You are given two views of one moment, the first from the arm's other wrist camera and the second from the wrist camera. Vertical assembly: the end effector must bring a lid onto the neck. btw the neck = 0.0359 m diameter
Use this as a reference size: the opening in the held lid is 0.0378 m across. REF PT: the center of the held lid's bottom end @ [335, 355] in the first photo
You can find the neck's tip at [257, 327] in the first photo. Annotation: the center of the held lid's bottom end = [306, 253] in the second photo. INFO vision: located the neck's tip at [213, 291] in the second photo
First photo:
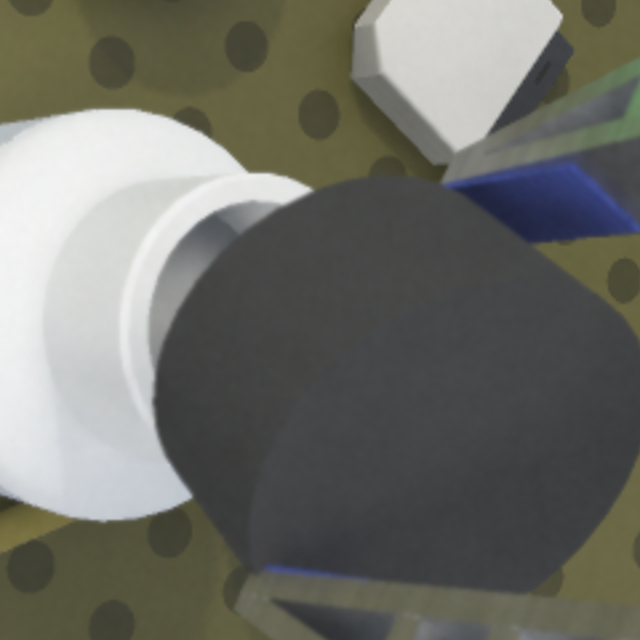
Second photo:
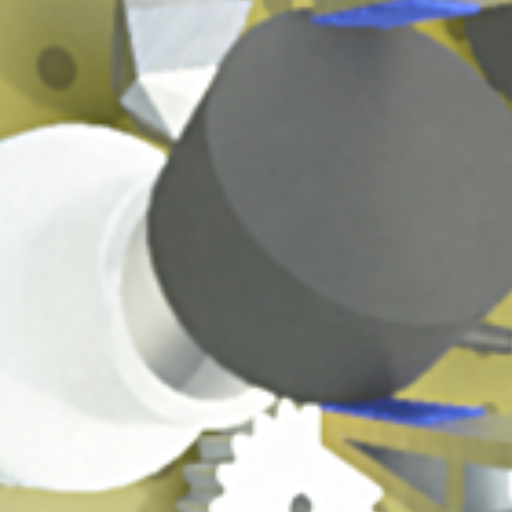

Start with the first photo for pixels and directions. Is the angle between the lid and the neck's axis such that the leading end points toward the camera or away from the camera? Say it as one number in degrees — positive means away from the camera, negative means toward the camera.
+2

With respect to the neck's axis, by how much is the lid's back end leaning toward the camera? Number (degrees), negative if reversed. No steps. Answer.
+2

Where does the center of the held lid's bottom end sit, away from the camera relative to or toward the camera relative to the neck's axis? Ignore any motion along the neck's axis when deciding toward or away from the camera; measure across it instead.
Toward

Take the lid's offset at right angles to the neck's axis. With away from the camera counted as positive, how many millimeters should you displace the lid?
2.6 mm

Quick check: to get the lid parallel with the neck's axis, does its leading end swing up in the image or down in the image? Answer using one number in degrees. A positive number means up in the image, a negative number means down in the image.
-27

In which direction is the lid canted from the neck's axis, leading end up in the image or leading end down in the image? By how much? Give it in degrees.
27 degrees up
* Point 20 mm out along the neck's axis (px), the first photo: [370, 336]
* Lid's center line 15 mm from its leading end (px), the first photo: [412, 433]
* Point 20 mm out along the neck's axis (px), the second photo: [311, 278]
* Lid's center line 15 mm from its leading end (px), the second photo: [356, 188]
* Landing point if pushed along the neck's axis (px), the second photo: [218, 266]
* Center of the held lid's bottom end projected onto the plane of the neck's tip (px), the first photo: [236, 344]
